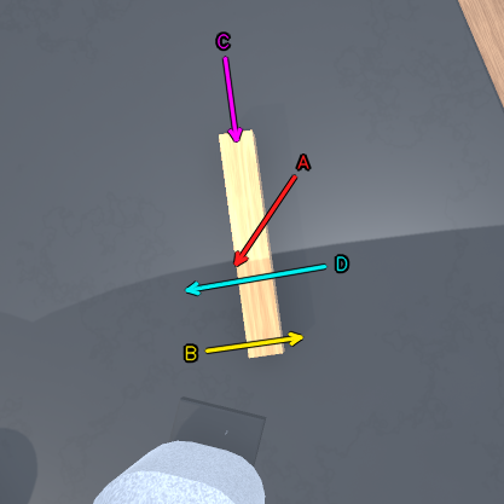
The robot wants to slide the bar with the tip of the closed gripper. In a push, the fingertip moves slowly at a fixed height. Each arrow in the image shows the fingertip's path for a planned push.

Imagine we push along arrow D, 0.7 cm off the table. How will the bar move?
It slides, and turns clockwise by about 45° (seen from above).
